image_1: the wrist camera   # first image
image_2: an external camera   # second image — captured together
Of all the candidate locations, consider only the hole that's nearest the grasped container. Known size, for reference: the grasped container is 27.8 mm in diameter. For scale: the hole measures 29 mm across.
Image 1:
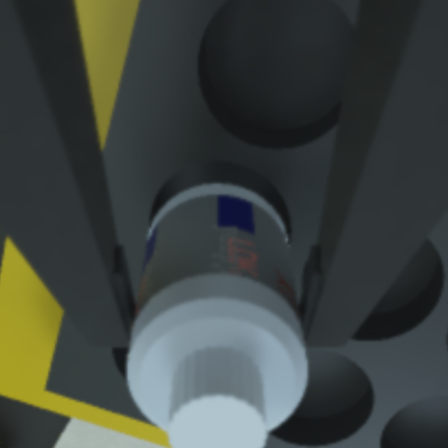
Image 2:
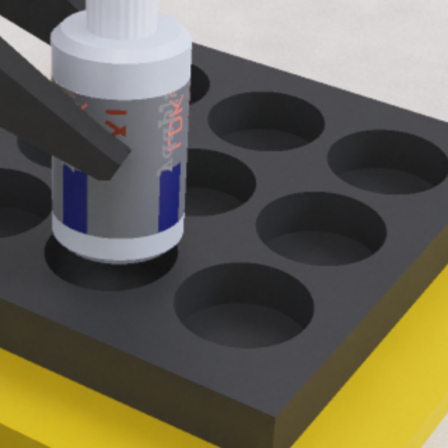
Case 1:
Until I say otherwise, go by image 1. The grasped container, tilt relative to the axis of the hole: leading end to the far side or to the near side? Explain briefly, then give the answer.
If it were straight, the grasped container would be seen about 28° from end-on
It's seen about 26° from end-on
Its back end leans 28 - 26 = 2° to the near side, so its leading end points to the far side
Answer: far side
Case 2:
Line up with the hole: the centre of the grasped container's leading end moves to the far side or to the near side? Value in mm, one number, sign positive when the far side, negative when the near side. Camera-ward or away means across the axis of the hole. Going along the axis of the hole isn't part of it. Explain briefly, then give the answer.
Image 1: leading end at [217, 245], hole at [219, 229]
Image 2: leading end at [117, 236], hole at [111, 250]
Let g be the gap along the axis, d the offset away from image 1's camera, and s the offset to the right in image 1
s ≈ 0.3 mm
In image 1 it looks 3.2 mm out along the axis: 0.45 g + 0.89 d = 3.2
In image 2 it looks 3.0 mm out along the axis: 0.81 g - 0.29 d + 0.5 s = 3.0
Solving: g = 4.1 mm, d = 1.5 mm
Answer: -1.5
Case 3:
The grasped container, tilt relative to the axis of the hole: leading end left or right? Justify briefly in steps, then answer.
Leading end at [217, 245]
50 mm back along its center line: [217, 397]
If it were straight, that would be at [179, 398]
The difference has a component of 36.8 px right
At about 6.73 px/mm, that's 36.8 / 6.73 = 5.5 mm
Its back end leans asin(5.5 / 50) = 6° that way, so its leading end points left
Answer: left
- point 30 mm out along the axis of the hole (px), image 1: [200, 306]
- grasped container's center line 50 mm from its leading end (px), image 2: [121, 10]
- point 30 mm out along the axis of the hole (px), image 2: [109, 129]
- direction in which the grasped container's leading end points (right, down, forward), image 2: [-0.03, 0.84, 0.54]
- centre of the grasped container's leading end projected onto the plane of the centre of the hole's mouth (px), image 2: [118, 251]
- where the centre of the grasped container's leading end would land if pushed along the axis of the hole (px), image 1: [219, 236]
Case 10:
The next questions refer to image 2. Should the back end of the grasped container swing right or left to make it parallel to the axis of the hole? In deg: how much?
left, 1°
